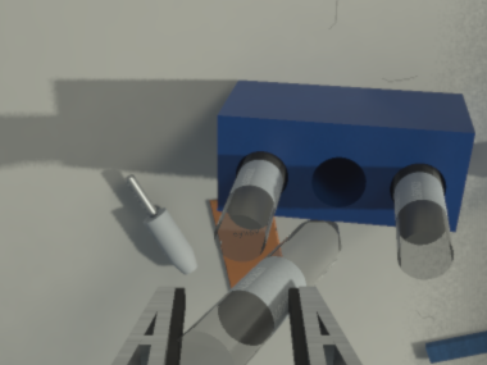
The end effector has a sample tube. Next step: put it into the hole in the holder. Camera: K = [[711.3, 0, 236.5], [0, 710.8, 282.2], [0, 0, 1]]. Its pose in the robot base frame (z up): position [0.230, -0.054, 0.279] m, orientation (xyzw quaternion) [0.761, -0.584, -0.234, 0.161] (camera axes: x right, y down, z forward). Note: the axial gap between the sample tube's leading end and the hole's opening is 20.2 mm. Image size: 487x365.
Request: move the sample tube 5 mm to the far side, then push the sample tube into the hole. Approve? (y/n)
No. That move goes the wrong way. Swing the sample tube's tail end 17° right and 3° to the far side, pivoting on its tip. Move the sample tube 5 mm to the near side. Then slide it straight in.
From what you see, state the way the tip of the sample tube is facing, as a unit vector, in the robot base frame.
[0.01, -0.30, -0.95]
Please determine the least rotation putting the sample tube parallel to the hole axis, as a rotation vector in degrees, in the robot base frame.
[17, 0, 0]
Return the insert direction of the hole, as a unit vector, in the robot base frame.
[0.00, 0.00, -1.00]
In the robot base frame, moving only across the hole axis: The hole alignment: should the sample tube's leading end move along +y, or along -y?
+y
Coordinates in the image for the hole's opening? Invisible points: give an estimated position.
(338, 182)
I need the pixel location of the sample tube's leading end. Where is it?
(332, 227)
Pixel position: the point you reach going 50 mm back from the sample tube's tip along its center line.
(258, 304)
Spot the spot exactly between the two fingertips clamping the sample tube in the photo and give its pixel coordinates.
(236, 295)
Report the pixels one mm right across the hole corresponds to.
3.3
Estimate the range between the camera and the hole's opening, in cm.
22.2 cm
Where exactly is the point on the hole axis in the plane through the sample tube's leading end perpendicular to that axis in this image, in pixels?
(335, 211)
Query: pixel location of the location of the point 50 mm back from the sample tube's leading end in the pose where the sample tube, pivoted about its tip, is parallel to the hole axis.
(320, 326)
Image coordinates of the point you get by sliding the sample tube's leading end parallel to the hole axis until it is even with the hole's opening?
(336, 197)
